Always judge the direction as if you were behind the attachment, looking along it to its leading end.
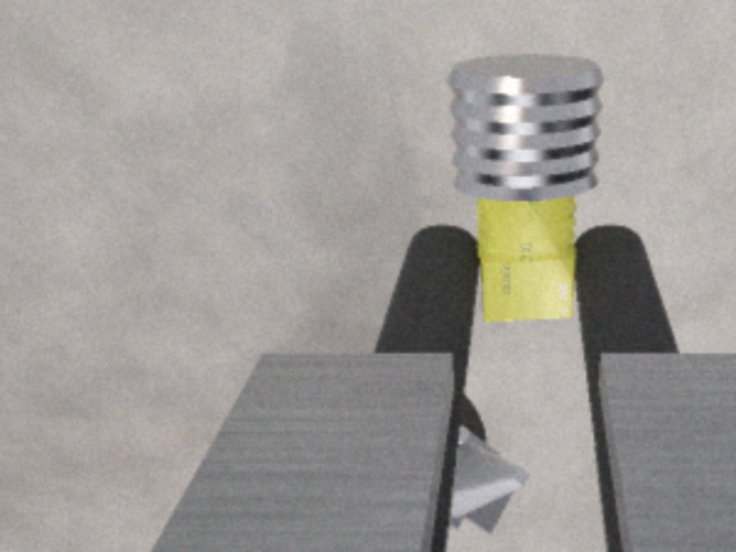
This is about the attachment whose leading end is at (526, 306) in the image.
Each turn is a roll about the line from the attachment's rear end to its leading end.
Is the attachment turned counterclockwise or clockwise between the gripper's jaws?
Counterclockwise
